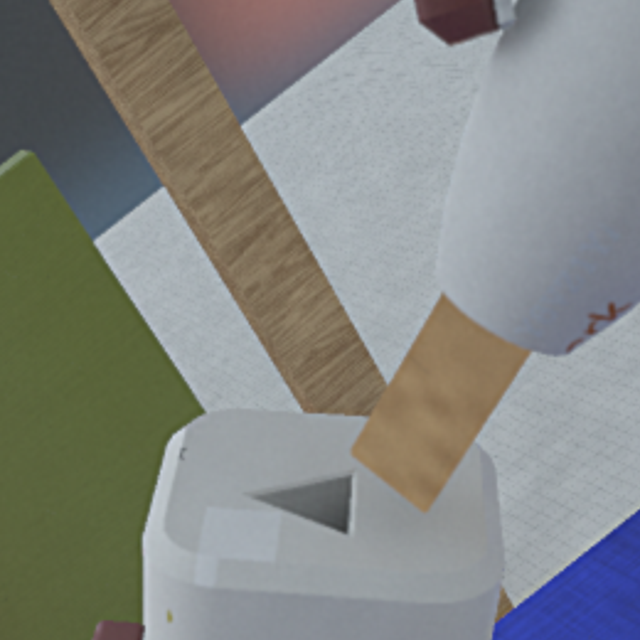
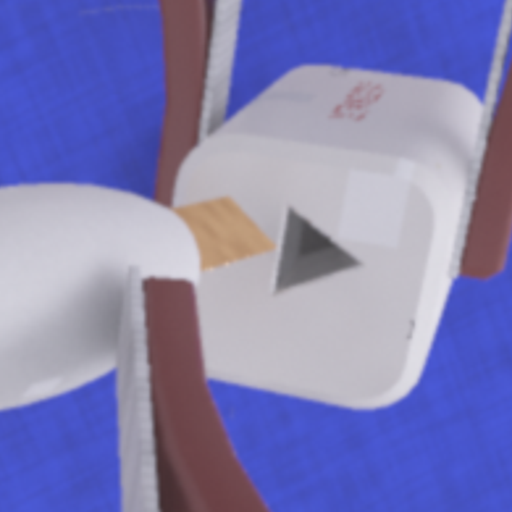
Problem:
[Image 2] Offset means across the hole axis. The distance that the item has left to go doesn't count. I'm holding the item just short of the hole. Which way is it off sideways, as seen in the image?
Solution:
Left.
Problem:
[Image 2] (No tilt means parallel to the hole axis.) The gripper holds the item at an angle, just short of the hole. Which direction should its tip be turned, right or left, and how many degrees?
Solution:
Left, 23 degrees
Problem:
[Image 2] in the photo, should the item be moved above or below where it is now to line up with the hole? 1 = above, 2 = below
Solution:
2
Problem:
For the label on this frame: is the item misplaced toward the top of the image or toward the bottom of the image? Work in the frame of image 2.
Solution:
Top
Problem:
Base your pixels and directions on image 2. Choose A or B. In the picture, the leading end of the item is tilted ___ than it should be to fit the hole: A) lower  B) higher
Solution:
A
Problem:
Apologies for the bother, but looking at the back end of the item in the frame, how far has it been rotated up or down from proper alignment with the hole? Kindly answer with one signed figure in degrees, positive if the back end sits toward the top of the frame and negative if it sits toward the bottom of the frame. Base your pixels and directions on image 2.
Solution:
+2°
